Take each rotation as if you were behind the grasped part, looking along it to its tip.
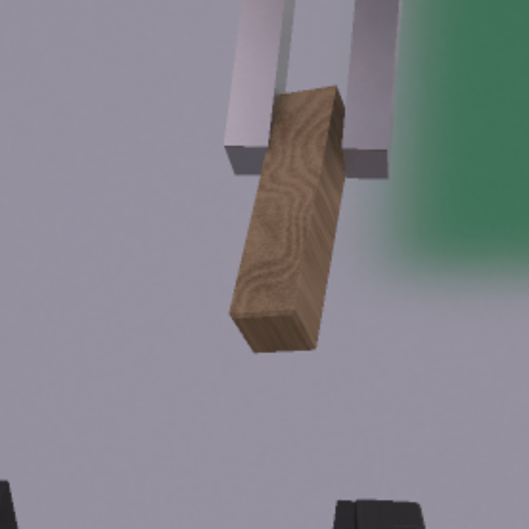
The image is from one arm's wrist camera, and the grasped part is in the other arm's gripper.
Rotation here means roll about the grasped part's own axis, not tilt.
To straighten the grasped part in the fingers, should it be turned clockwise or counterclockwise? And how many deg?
Counterclockwise, 14 deg
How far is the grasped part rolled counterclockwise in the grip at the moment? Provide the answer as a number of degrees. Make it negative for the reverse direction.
-14
